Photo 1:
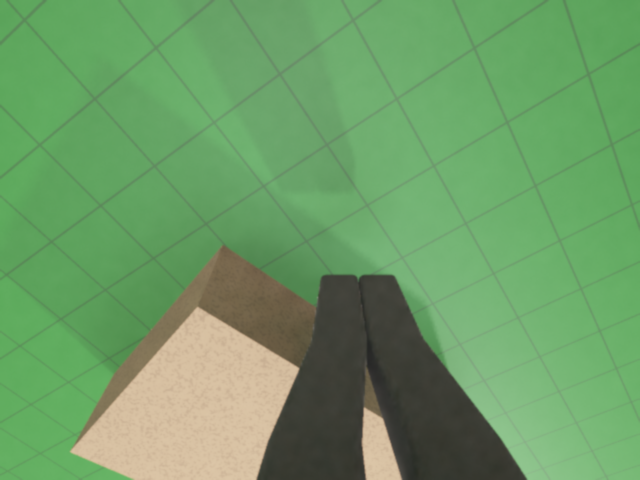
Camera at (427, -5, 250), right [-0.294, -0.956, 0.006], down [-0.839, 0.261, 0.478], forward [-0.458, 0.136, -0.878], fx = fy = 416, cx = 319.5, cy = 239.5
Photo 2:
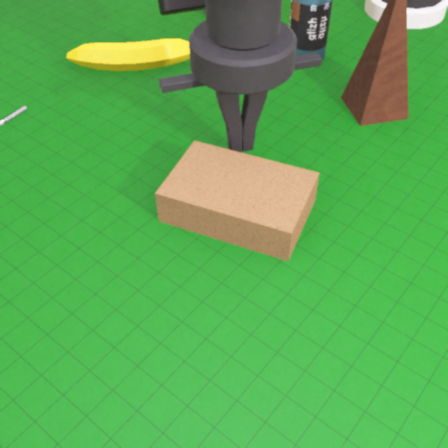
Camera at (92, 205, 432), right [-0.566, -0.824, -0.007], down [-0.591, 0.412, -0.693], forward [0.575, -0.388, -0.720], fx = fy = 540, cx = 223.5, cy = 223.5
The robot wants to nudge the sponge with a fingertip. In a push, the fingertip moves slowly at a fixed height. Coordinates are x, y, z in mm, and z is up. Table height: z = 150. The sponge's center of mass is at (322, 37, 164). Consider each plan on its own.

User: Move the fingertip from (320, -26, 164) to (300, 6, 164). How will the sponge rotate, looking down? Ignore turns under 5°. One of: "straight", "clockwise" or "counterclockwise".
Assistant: clockwise

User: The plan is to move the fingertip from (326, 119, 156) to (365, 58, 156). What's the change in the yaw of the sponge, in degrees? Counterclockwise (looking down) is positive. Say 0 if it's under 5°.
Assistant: -34

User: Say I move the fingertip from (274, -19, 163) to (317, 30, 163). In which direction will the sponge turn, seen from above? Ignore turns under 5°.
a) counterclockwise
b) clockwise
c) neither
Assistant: c

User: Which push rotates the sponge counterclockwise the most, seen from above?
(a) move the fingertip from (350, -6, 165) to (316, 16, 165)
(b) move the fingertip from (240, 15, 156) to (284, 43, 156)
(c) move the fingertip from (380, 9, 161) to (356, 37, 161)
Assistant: (c)

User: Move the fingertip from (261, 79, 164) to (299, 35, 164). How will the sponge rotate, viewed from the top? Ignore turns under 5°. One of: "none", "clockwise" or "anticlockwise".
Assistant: anticlockwise

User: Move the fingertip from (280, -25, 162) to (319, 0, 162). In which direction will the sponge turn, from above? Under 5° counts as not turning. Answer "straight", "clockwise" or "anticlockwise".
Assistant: anticlockwise

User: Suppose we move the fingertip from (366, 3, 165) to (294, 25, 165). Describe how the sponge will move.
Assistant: It slides, and turns clockwise by about 25° (seen from above).

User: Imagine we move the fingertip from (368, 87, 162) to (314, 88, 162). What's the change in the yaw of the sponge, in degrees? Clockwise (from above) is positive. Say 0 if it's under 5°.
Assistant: -33

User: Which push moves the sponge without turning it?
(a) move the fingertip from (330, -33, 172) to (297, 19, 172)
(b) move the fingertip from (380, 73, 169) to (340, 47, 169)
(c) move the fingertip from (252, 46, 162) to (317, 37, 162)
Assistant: (b)
